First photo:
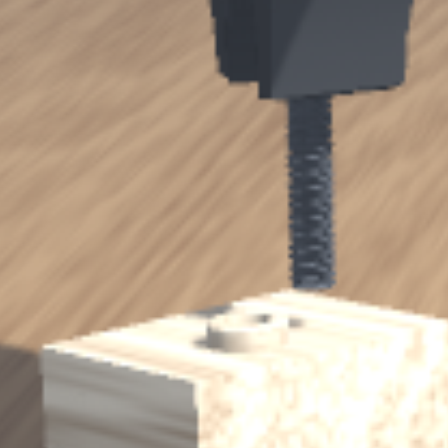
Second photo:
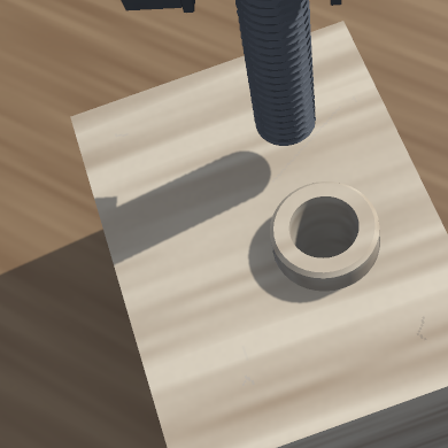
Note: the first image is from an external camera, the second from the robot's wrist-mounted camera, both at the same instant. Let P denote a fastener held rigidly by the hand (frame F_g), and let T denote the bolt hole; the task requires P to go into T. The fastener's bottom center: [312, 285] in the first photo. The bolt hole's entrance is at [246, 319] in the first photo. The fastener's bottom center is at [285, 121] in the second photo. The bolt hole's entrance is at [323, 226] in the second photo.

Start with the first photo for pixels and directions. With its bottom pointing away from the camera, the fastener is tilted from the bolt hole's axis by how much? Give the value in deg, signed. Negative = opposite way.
2
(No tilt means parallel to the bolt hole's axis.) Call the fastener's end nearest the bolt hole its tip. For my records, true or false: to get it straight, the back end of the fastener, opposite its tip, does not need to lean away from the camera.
False
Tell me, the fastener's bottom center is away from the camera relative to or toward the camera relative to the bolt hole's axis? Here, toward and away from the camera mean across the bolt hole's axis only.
Away
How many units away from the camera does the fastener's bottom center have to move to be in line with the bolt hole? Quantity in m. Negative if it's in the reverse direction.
-0.0068
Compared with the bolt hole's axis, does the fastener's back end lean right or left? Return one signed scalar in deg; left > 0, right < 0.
-1
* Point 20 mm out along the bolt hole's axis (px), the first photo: [240, 160]
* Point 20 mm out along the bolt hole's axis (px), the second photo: [306, 99]
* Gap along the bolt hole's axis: 0.0024 m
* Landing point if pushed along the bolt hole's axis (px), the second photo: [287, 135]
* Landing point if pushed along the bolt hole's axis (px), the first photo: [313, 304]
